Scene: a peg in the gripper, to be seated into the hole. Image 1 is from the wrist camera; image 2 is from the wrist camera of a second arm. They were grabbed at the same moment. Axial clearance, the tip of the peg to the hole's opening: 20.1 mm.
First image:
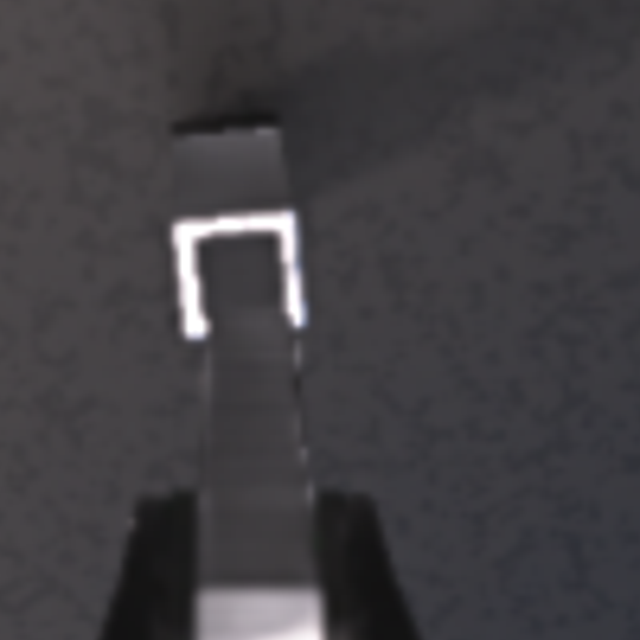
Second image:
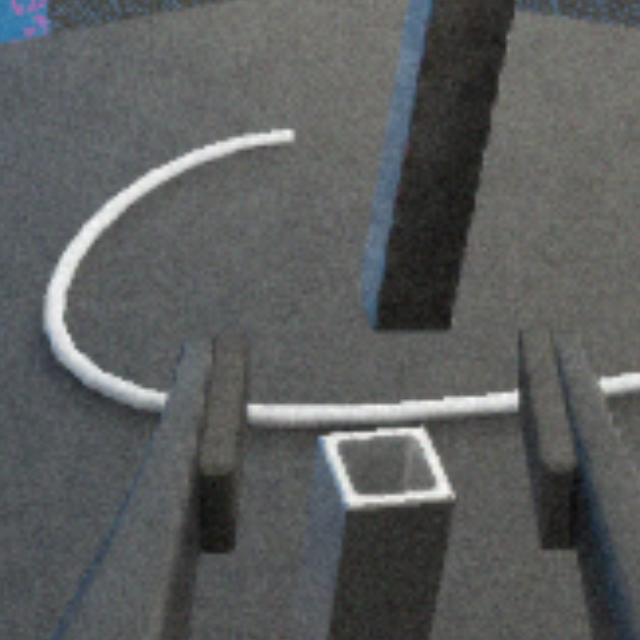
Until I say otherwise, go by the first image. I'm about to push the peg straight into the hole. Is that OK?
Not yet. Roll the peg 5 degrees anticlockwise, as seen from its tail end. Shift the peg 1.9 mm nearer to the camera. Then guide it straight in.
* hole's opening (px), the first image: (240, 274)
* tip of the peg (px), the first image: (249, 351)
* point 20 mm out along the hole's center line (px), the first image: (246, 332)
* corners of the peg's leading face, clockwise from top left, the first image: (204, 309), (293, 308), (293, 393), (205, 393)
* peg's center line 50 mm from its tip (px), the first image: (255, 550)
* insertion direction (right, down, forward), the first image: [-0.04, -0.36, 0.93]
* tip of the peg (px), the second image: (404, 306)
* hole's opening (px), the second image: (386, 465)
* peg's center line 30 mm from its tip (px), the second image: (451, 59)
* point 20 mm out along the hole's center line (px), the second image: (410, 318)
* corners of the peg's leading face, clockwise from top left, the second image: (358, 282), (435, 282), (452, 332), (372, 331)
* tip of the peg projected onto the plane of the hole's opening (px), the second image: (381, 453)
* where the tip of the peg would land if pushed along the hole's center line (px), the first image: (242, 292)
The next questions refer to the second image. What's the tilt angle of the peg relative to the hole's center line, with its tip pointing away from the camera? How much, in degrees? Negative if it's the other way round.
-1
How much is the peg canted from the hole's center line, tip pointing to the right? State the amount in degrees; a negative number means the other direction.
-1
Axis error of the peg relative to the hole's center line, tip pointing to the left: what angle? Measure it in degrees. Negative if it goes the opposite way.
1
